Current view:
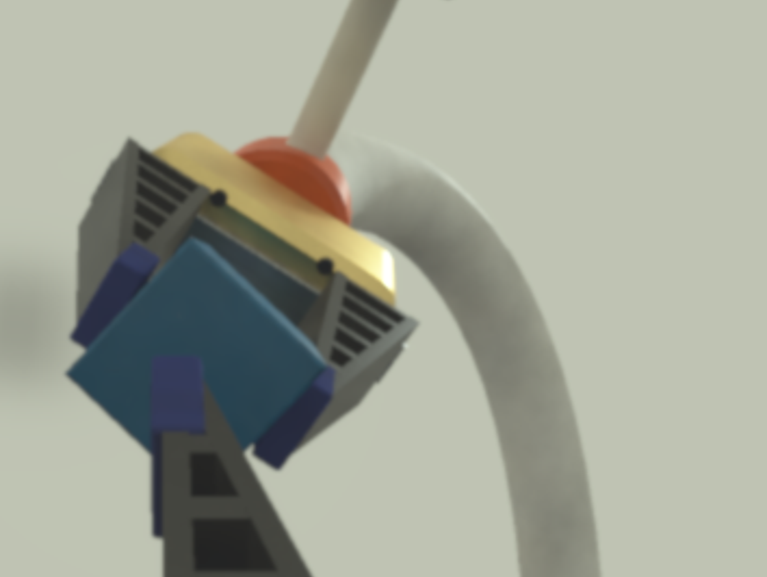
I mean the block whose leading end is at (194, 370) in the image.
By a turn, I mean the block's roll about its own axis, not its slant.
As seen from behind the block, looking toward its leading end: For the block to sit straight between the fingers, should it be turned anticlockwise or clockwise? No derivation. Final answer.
clockwise

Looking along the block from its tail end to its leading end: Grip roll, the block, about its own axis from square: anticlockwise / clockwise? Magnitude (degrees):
11° anticlockwise

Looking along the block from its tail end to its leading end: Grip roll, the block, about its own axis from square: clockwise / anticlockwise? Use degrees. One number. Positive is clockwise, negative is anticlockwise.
-11

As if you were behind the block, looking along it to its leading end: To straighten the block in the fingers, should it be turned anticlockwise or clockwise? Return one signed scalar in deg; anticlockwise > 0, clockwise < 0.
-11
